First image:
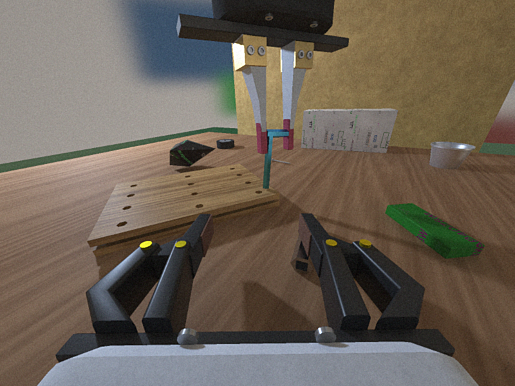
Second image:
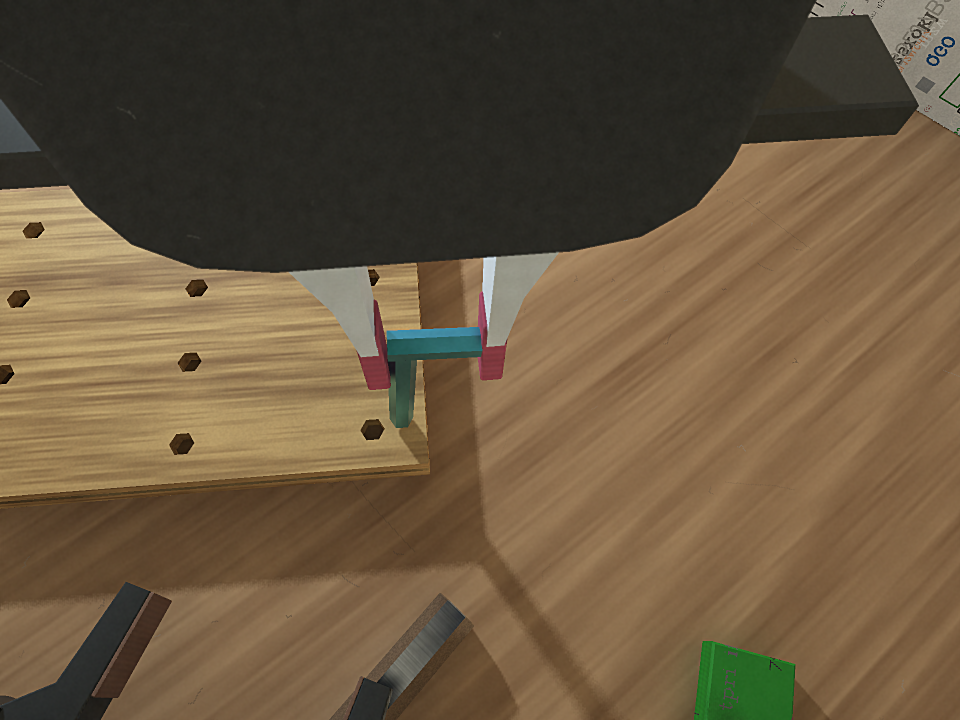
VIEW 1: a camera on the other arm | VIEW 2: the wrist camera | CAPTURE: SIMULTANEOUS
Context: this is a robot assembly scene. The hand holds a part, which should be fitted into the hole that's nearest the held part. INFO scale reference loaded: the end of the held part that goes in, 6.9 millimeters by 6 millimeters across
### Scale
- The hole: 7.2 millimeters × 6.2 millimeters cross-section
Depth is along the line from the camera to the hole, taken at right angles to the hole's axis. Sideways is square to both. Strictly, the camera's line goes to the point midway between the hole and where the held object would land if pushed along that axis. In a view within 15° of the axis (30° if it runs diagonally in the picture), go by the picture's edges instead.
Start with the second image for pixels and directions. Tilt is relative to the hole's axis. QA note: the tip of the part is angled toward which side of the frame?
Left
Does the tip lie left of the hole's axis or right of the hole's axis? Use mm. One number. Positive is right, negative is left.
+8.9
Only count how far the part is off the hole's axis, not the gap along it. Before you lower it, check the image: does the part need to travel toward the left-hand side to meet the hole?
Yes
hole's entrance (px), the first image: [258, 192]
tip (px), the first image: [265, 187]
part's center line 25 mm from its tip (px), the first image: [267, 162]
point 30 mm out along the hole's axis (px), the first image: [257, 161]
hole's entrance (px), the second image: [372, 429]
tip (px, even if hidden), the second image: [401, 418]
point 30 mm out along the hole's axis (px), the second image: [358, 393]
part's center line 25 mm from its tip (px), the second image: [401, 387]
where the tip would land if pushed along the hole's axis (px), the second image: [401, 420]
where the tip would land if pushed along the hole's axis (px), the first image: [265, 189]
